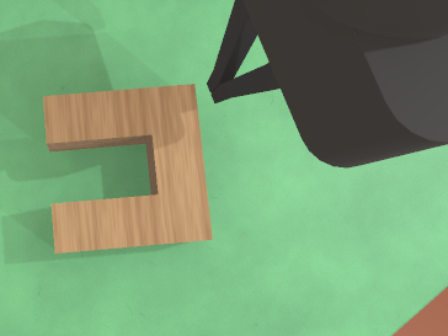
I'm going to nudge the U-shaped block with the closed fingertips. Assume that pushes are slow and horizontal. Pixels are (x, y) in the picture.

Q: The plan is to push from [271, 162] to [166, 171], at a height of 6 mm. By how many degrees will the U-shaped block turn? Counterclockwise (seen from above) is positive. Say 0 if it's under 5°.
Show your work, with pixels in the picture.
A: In the picture, it goes mostly left.
The center of mass is at [132, 169].
The push's line passes through the center of mass.
Pushing left, through the center of mass, slides it with almost no turn.
Answer: 0
